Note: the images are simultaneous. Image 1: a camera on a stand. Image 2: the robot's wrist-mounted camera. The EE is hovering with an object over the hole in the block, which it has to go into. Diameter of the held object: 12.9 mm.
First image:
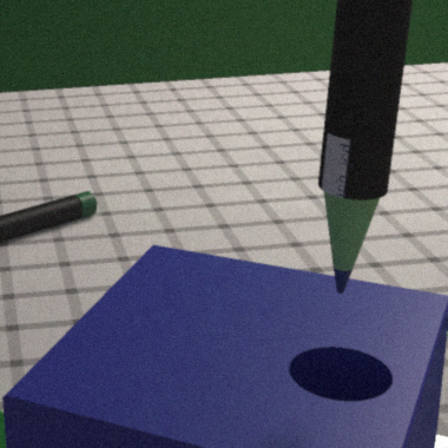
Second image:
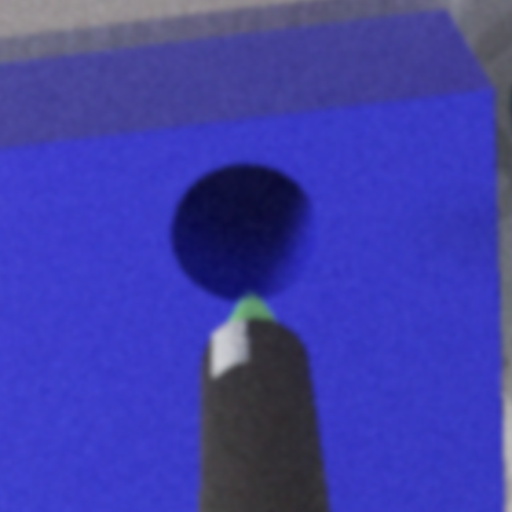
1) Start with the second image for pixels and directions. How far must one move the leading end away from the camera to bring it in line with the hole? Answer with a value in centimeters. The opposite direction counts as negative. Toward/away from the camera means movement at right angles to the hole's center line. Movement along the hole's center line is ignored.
-0.11
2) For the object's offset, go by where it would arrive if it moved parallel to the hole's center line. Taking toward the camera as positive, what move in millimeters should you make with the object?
1.1 mm
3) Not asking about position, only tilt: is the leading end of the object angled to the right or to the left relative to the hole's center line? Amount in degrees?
1° right
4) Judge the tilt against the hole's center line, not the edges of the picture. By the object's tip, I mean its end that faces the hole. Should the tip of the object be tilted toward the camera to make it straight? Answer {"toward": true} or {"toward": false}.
{"toward": true}
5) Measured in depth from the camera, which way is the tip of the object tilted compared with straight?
Away from the camera
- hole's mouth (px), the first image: (340, 372)
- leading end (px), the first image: (340, 292)
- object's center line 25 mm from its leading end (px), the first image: (354, 174)
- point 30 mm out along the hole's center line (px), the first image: (348, 239)
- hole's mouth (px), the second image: (244, 234)
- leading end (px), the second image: (251, 295)
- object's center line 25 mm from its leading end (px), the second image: (256, 377)
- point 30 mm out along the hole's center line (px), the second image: (255, 327)
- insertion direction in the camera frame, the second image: [-0.05, -0.51, 0.86]
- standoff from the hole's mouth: 1.83 cm
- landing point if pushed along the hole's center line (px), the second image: (244, 241)
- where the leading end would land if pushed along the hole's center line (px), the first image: (335, 371)
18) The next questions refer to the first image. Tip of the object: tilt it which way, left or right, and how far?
3° to the right
